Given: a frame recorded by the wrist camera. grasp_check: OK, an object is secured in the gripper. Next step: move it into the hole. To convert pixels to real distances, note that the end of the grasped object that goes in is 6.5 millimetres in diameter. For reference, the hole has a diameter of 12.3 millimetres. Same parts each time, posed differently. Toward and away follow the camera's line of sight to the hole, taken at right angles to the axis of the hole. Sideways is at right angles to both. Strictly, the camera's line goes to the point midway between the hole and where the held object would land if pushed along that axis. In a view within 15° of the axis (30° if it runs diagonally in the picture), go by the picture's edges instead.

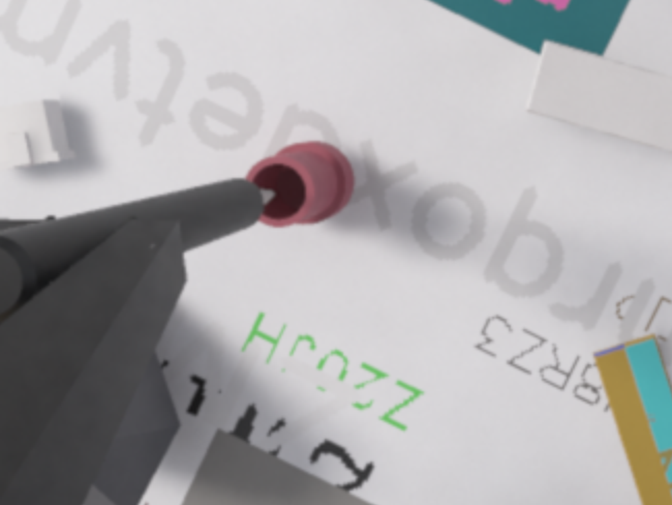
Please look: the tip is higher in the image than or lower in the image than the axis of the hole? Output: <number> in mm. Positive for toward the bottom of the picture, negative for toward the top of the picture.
0.0

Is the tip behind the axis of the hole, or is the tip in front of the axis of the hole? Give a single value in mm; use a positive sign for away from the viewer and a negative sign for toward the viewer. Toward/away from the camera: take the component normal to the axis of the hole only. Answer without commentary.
0.0

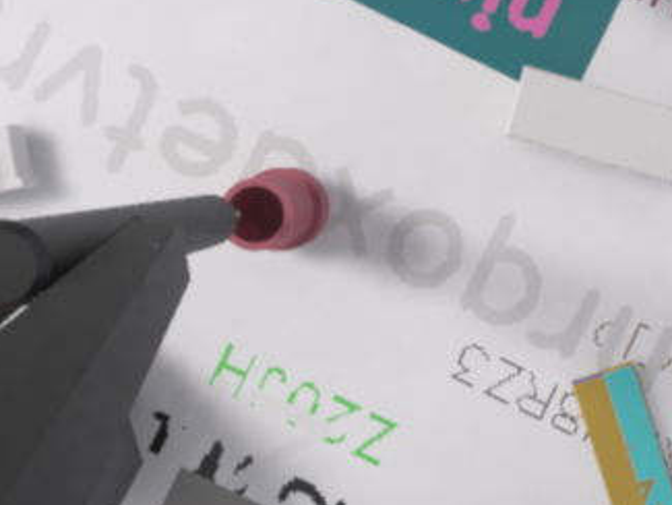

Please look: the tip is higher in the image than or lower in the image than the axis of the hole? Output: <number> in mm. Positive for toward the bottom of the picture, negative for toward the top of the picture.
-0.7

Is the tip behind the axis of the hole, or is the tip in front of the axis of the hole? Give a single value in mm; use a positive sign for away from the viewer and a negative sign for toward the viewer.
3.4

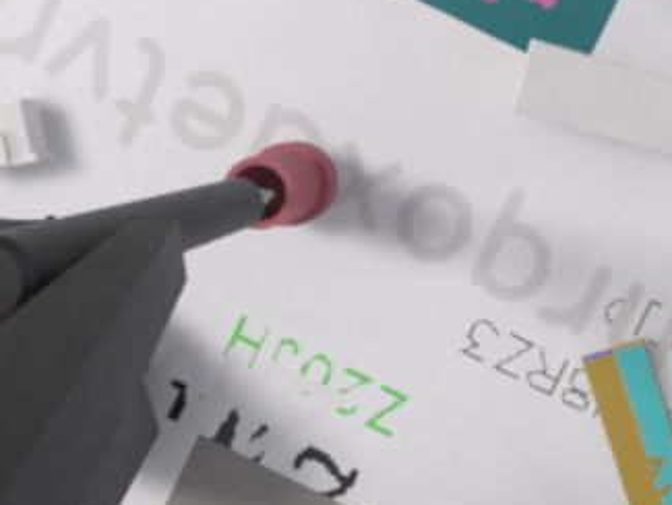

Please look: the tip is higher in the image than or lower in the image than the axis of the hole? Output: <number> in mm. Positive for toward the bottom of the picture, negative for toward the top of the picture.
0.9

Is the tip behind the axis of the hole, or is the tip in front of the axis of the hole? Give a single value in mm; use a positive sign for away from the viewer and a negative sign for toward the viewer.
-2.7

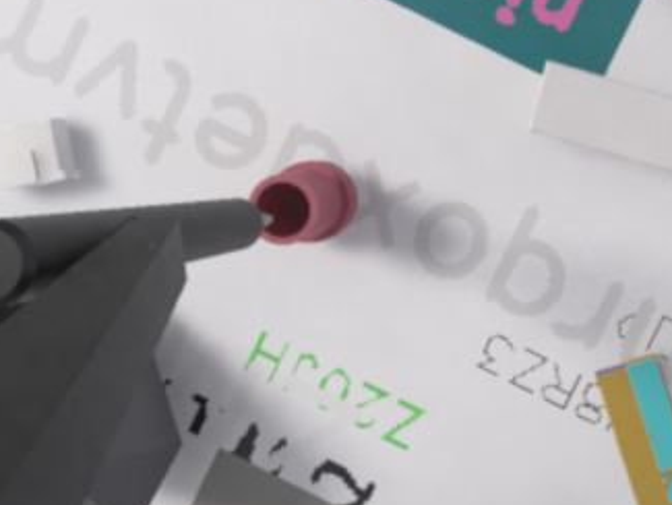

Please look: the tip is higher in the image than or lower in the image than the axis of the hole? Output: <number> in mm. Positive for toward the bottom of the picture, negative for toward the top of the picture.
1.1

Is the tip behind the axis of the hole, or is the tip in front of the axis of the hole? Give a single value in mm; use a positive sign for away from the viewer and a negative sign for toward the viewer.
0.9

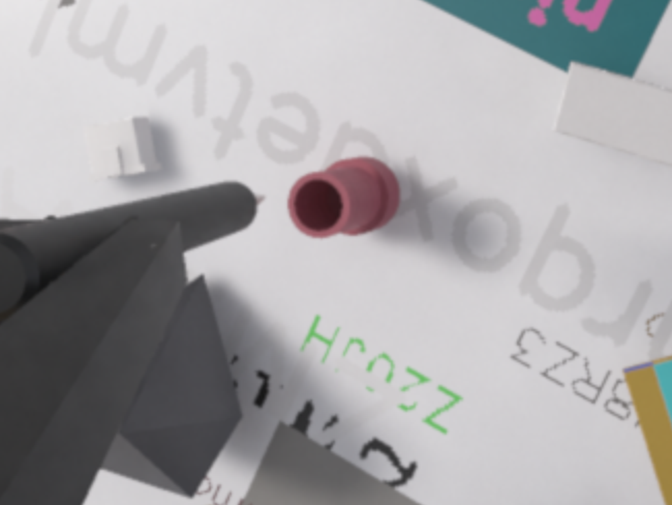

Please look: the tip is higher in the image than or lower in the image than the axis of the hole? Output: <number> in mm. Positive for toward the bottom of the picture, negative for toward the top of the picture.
-4.4

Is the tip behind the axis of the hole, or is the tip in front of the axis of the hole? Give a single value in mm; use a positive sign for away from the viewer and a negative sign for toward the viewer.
1.4

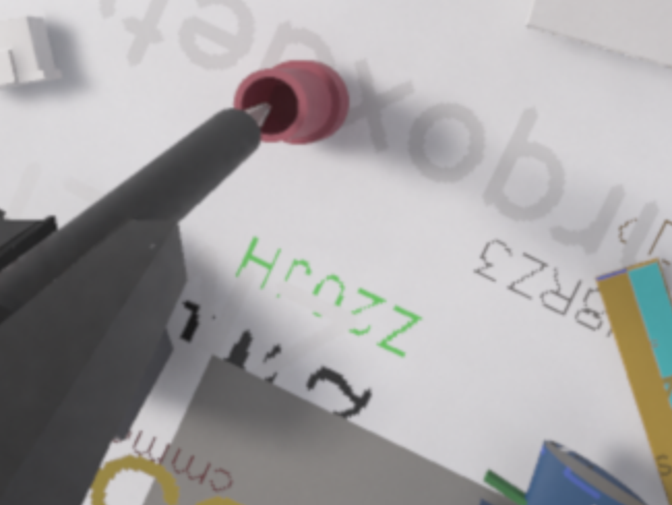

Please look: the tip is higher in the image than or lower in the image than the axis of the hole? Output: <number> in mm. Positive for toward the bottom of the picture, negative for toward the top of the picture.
0.0

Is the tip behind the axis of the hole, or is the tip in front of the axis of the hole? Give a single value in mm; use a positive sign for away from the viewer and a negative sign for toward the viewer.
0.0

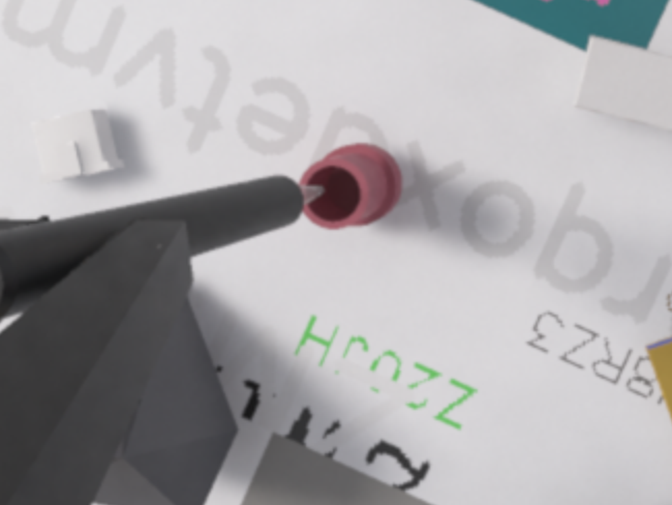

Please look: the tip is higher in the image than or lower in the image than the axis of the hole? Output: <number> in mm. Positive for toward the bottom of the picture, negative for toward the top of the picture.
-1.6

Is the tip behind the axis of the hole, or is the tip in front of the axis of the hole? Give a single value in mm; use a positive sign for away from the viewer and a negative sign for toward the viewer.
0.3

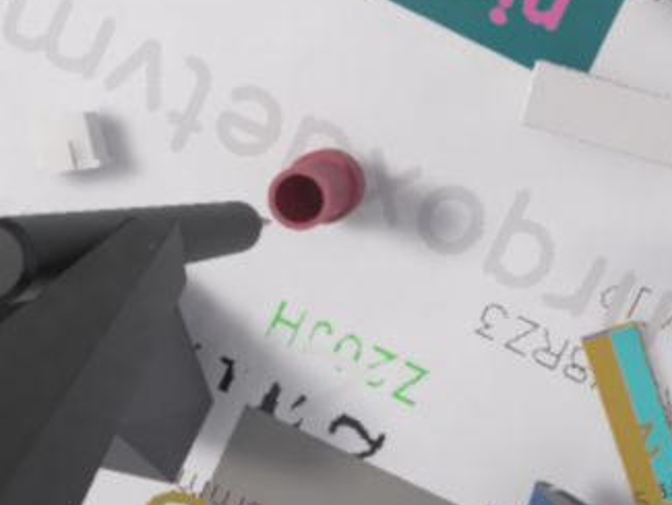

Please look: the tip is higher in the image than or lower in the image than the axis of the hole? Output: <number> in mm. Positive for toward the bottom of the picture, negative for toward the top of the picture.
1.6

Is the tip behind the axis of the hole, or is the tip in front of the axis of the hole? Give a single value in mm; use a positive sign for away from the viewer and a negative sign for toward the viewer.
-2.4
